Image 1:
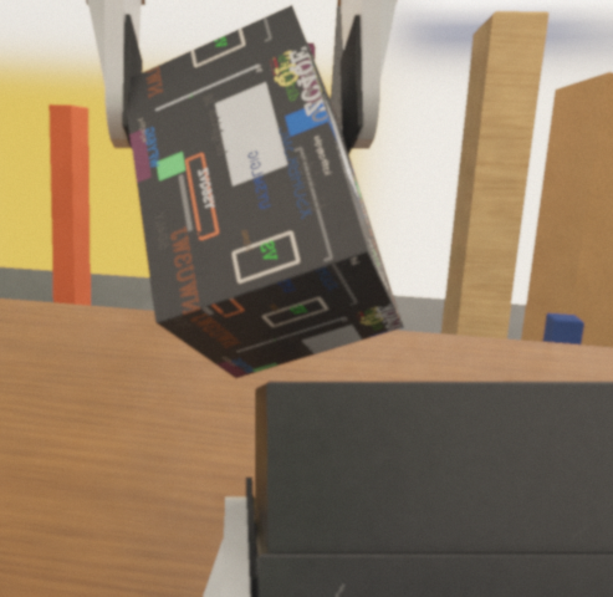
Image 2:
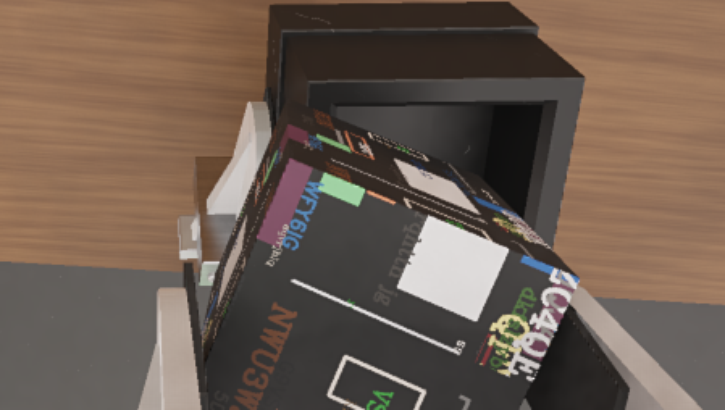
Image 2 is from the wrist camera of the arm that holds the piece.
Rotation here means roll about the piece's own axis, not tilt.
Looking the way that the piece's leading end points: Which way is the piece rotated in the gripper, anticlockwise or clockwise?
Clockwise
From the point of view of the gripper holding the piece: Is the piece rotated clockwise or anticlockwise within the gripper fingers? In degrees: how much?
22° clockwise
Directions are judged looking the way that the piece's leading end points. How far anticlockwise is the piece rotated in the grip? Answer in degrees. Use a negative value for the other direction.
-22
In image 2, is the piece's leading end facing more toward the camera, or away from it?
Away
